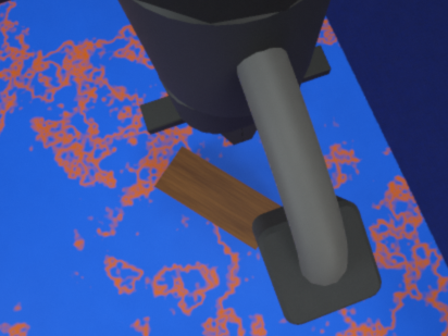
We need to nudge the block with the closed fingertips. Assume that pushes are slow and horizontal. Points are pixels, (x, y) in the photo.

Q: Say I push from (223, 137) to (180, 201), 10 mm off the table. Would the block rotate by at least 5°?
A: Yes.
